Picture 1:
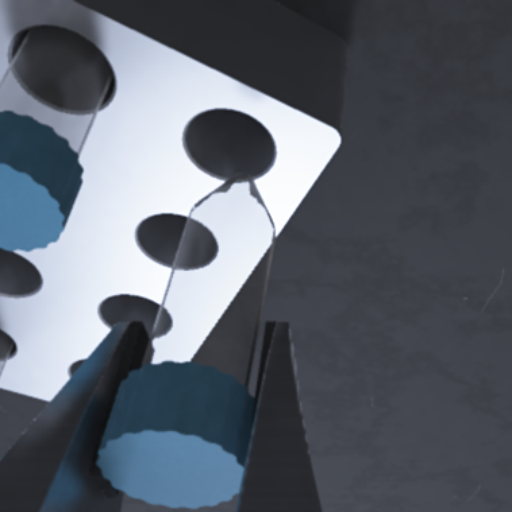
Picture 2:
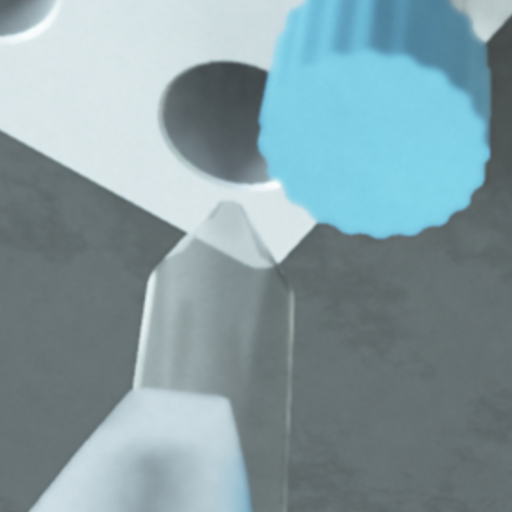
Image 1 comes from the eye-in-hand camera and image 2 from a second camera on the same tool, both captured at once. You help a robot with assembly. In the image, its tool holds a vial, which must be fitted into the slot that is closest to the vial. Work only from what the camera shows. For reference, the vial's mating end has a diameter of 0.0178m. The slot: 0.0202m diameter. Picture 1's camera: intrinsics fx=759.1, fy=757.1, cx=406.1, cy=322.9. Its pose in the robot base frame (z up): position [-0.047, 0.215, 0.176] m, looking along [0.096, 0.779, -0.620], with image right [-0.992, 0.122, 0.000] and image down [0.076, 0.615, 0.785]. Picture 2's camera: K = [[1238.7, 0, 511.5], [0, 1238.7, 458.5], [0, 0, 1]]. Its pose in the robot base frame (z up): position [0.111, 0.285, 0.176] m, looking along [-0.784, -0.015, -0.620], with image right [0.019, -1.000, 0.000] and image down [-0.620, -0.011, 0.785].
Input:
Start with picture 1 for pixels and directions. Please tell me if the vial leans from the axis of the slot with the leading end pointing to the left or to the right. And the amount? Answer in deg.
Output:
2 deg right

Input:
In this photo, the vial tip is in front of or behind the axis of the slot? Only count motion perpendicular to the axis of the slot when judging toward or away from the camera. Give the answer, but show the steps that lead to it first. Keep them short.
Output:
Picture 1: leading end at [243, 180], slot at [230, 147]
Picture 2: leading end at [229, 213], slot at [238, 128]
Let g be the gap along the axis, d the offset away from picture 1's camera, and s the offset to the right in picture 1
s ≈ 4.4 mm
In picture 1 it looks 6.2 mm out along the axis: 0.65 g + 0.76 d - 0.01 s = 6.2
In picture 2 it looks 1.2 mm across the axis (right is positive): -0.99 d - 0.13 s = 1.2
Solving: g = 11.7 mm, d = -1.8 mm
=> In front

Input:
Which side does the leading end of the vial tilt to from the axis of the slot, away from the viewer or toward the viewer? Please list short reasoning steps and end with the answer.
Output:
Leading end at [243, 180]
50 mm back along its center line: [201, 354]
If it were straight, that would be at [206, 368]
The difference has a component of 12.1 px toward the viewer
At about 3.21 px/mm, that's 12.1 / 3.21 = 3.8 mm
Its tail end leans asin(3.8 / 50) = 4° that way, so its leading end points away from the viewer
=> Away
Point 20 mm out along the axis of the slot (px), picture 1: [216, 207]
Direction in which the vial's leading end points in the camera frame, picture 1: [0.00, -0.73, 0.68]
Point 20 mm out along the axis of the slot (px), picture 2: [216, 227]
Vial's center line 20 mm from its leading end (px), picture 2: [219, 322]
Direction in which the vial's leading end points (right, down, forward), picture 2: [-0.08, -0.79, 0.61]
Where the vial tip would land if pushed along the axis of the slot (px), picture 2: [241, 157]
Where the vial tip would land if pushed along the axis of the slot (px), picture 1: [250, 146]
